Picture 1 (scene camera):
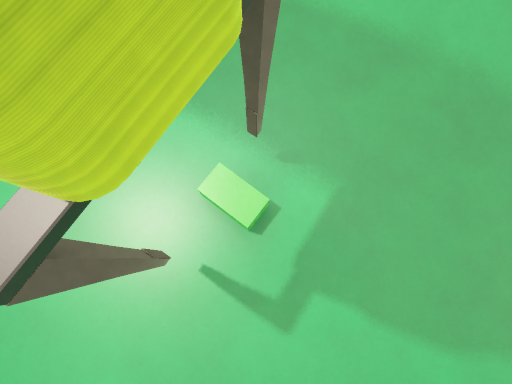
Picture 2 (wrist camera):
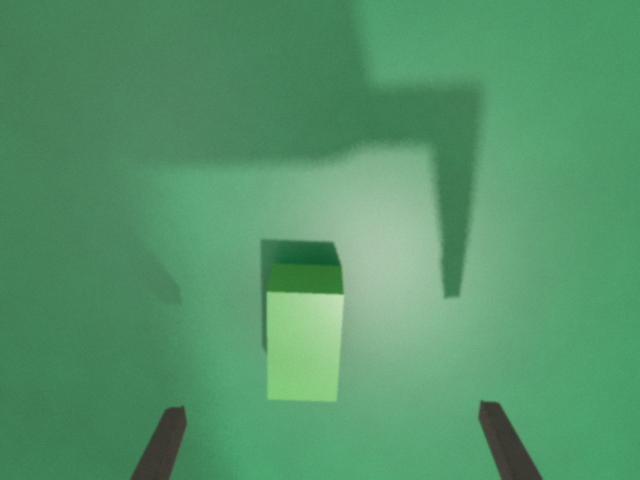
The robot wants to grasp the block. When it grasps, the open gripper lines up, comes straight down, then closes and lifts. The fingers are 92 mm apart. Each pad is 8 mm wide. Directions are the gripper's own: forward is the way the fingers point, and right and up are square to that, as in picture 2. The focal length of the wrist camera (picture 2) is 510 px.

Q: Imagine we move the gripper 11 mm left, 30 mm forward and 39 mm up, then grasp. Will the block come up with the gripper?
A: No.

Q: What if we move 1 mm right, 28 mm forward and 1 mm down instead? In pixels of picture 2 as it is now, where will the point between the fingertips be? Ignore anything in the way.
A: (332, 358)

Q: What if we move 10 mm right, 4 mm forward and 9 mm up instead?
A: (364, 380)

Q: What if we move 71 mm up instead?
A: (326, 197)

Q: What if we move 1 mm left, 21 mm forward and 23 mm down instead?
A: (330, 417)

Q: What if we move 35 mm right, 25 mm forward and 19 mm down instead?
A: (424, 399)

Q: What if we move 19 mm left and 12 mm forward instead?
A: (274, 387)
